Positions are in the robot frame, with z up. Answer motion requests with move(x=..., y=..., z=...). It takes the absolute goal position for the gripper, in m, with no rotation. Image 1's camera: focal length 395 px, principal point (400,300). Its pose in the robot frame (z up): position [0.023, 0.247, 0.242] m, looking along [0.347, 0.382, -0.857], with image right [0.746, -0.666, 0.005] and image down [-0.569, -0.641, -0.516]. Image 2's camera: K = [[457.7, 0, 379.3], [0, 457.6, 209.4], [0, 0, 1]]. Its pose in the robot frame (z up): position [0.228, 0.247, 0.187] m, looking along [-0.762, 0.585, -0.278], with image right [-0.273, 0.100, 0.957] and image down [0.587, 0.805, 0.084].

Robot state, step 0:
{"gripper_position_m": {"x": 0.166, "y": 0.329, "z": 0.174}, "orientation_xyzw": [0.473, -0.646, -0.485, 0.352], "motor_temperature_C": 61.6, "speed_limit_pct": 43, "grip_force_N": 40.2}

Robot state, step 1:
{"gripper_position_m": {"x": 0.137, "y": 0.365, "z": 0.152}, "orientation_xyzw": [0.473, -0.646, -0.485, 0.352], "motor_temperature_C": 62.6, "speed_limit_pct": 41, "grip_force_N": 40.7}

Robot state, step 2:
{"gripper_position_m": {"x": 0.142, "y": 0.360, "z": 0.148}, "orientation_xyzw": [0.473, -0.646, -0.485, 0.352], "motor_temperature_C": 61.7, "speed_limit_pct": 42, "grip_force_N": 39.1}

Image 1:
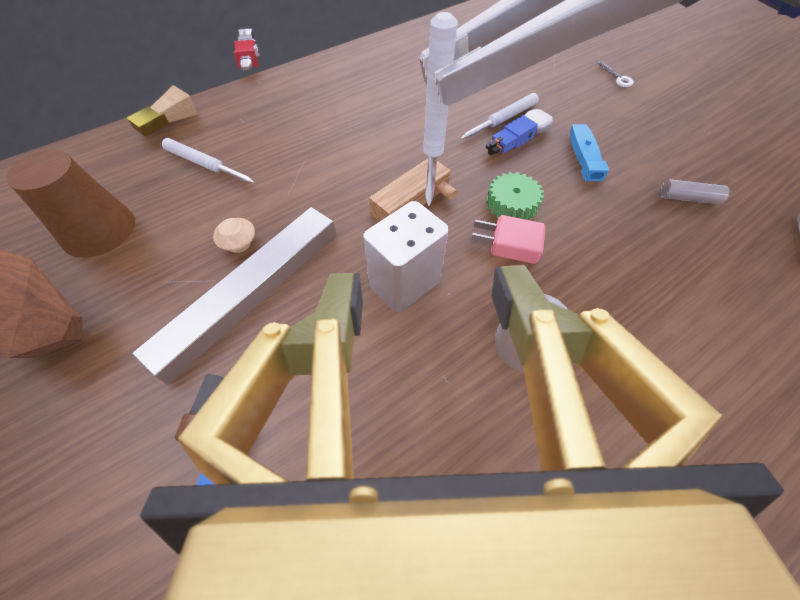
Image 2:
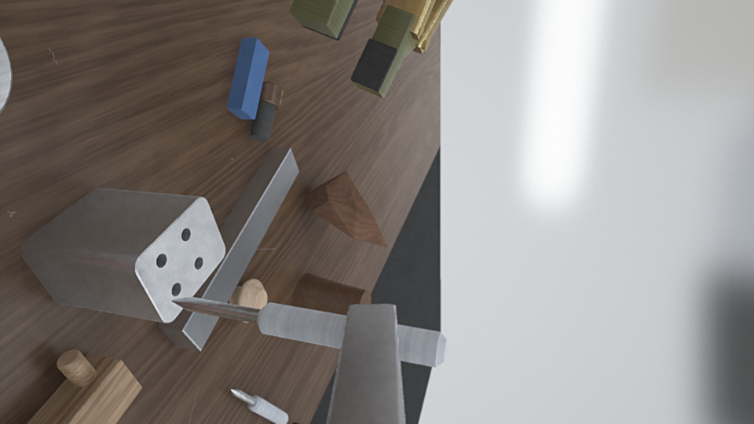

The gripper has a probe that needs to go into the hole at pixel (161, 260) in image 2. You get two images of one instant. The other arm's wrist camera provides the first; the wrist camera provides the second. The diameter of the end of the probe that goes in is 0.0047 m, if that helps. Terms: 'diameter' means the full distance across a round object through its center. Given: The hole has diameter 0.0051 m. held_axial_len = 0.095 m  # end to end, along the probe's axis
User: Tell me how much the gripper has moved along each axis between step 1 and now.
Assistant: {"x": 0.005, "y": -0.005, "z": -0.004}
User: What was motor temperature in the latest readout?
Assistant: 61.7 C
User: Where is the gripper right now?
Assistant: {"x": 0.142, "y": 0.360, "z": 0.148}
